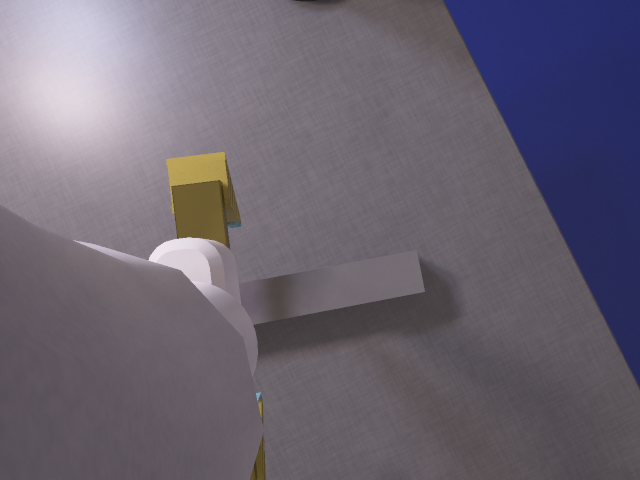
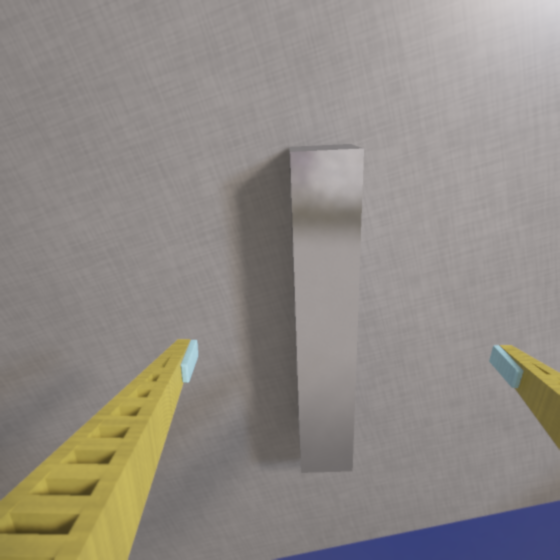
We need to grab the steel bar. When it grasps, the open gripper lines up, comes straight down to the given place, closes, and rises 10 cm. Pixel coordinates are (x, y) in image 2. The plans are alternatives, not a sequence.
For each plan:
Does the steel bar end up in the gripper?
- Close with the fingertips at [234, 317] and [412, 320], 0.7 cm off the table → Yes.
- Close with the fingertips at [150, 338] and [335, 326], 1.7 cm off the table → No.
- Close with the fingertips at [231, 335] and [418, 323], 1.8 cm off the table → Yes.
